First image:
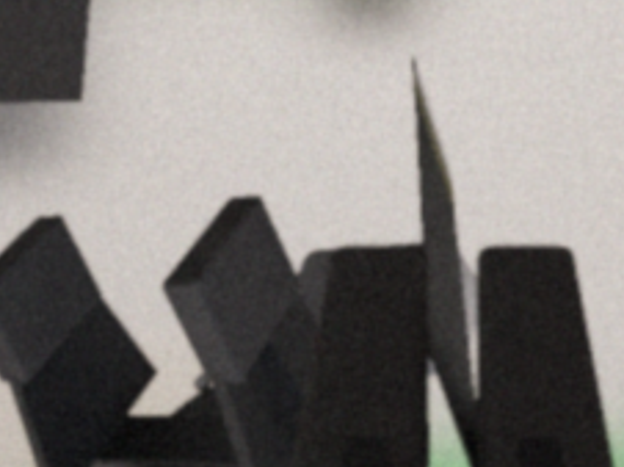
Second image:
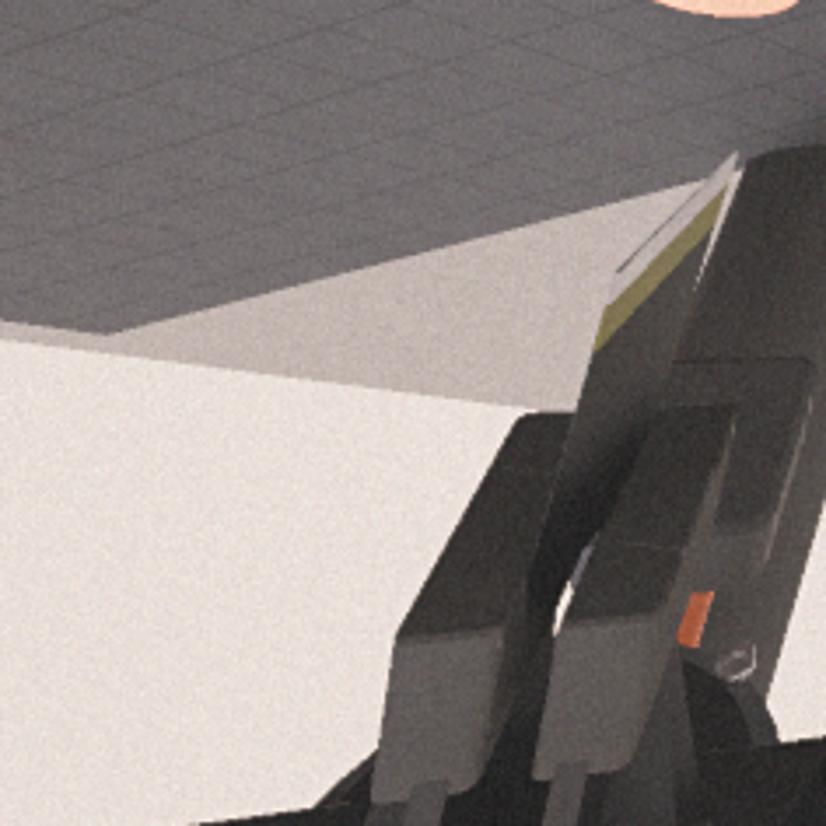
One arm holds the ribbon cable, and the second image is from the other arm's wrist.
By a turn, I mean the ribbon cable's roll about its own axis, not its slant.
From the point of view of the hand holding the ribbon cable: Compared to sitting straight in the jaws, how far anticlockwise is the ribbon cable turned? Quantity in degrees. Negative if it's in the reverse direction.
15.7

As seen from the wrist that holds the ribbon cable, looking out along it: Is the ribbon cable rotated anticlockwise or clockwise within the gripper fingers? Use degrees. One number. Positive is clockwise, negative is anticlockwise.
-15.7
